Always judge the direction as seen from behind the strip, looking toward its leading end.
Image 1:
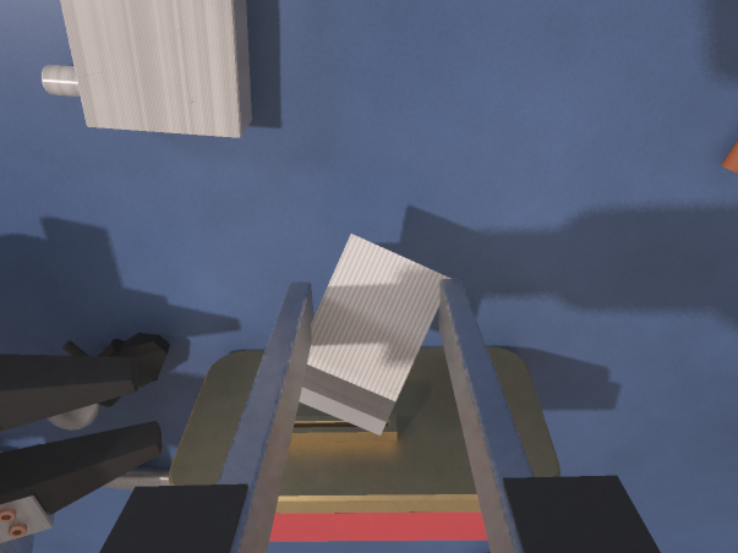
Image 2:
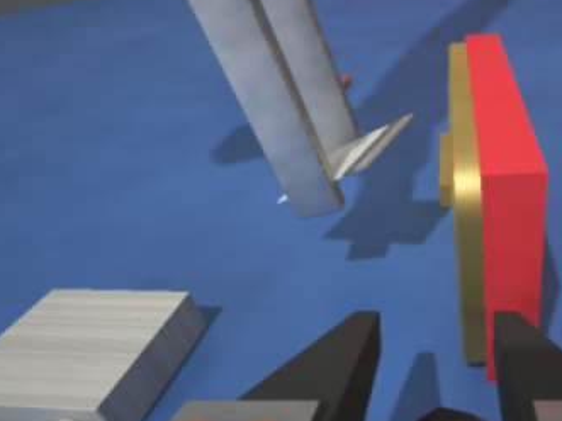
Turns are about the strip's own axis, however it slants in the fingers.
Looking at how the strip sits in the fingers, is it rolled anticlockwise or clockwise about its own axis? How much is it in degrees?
5° anticlockwise
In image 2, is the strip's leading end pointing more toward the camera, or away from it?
Toward
